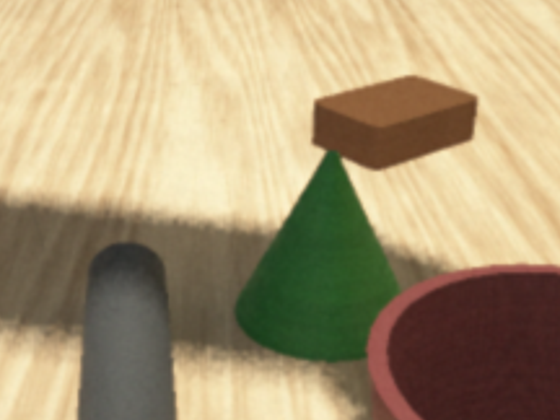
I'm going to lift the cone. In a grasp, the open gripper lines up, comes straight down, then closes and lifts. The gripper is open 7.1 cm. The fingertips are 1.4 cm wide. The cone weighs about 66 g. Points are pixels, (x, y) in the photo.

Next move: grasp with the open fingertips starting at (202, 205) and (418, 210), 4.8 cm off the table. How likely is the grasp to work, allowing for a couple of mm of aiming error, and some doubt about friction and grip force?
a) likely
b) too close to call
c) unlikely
c
